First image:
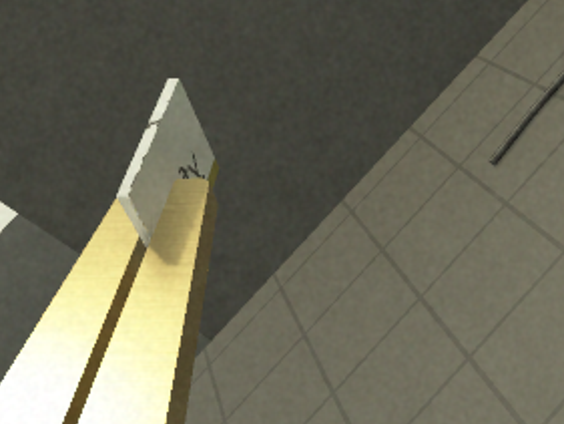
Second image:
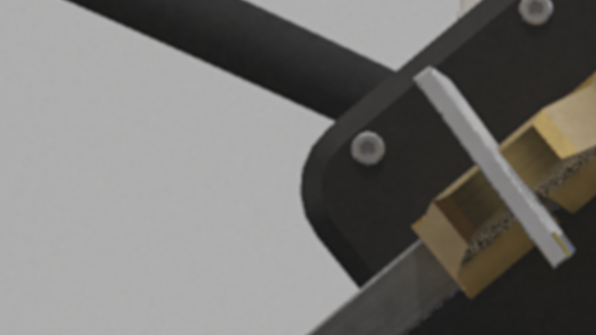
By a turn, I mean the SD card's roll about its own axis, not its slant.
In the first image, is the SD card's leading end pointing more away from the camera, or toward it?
Away
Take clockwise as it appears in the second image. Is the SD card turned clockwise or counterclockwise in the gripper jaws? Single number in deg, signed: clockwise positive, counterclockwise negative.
+3
